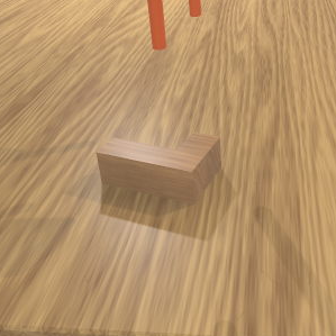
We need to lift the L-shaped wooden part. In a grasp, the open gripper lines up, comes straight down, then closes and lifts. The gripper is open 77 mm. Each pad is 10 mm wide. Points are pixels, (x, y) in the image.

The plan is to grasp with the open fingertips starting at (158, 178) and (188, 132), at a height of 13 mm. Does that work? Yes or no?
No
